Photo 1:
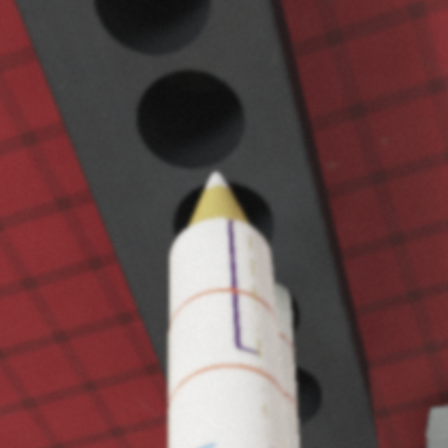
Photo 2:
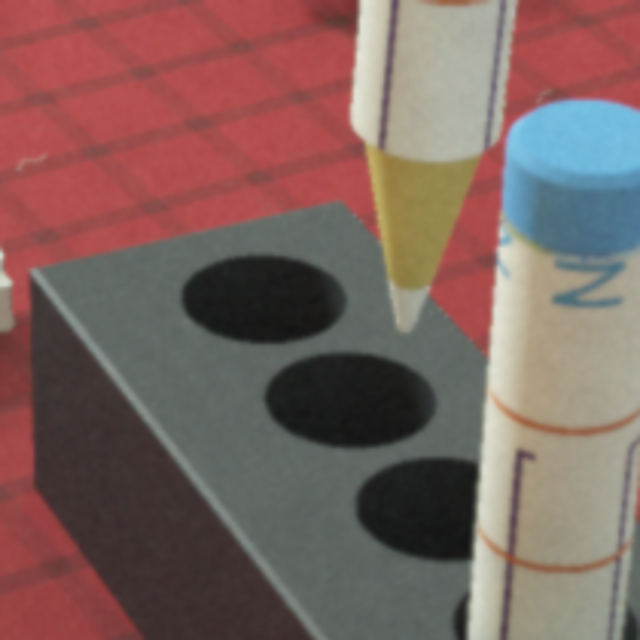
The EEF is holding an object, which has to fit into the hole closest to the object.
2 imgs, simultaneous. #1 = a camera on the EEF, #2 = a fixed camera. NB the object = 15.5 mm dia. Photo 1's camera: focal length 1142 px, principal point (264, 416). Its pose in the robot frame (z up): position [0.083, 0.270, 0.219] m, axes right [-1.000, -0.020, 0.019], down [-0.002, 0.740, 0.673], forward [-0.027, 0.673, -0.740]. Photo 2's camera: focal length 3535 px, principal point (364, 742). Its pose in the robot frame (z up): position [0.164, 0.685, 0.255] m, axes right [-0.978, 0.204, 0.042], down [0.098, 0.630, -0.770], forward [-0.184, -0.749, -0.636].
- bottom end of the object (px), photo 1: (216, 177)
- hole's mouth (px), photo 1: (190, 120)
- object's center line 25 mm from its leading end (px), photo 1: (220, 260)
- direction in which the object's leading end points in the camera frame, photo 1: [-0.06, -0.68, 0.74]
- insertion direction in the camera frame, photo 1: [-0.02, -0.67, 0.74]
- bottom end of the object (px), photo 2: (405, 328)
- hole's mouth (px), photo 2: (350, 399)
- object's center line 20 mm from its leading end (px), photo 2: (421, 166)
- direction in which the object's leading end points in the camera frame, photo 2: [-0.08, 0.77, 0.63]
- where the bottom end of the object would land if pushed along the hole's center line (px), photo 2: (399, 418)
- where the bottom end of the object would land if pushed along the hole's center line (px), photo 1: (217, 143)

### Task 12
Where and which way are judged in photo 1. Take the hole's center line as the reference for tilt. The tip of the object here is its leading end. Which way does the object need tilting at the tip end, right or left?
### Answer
Right

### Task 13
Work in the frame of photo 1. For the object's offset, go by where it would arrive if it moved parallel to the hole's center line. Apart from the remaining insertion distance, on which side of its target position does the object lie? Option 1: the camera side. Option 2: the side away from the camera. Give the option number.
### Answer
2

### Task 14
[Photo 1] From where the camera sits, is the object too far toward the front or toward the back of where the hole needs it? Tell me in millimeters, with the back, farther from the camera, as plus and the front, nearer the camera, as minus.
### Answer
+4.1 mm
